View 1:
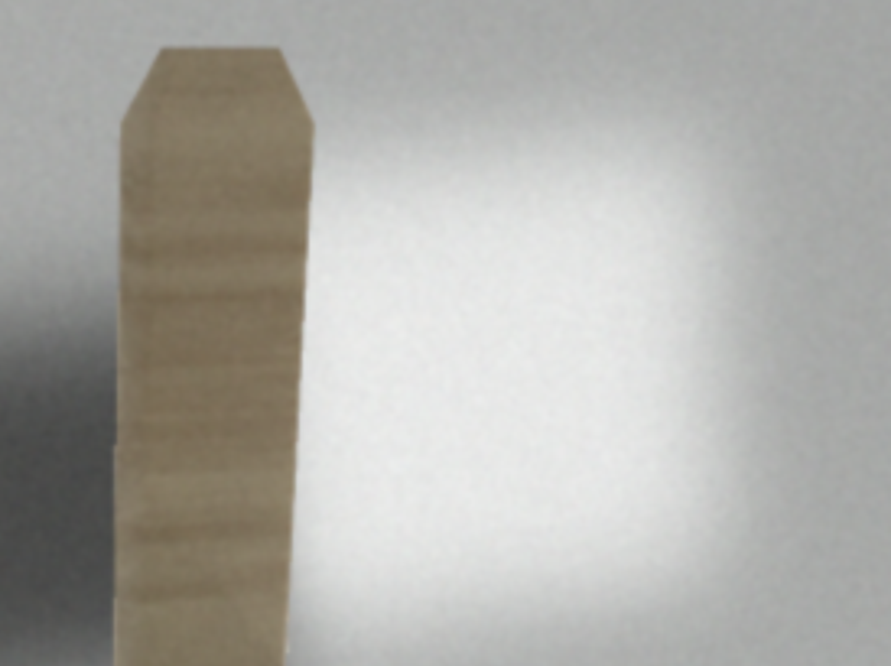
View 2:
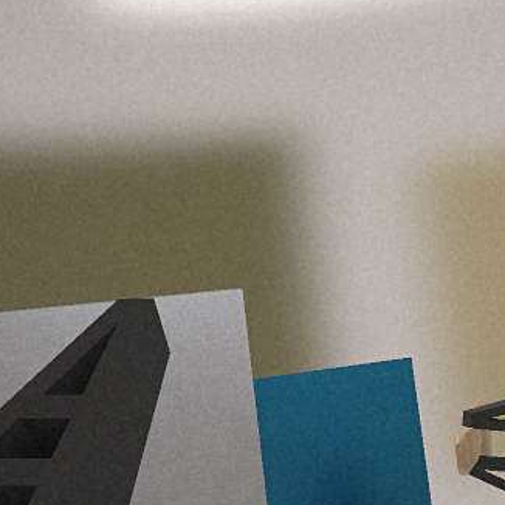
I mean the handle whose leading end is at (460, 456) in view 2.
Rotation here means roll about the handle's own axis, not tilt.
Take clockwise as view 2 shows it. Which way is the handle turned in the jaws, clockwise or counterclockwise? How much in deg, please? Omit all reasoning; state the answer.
Counterclockwise, 13°
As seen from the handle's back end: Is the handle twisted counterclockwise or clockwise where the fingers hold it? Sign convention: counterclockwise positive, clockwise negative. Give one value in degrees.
-13
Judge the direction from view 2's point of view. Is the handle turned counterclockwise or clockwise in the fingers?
Counterclockwise
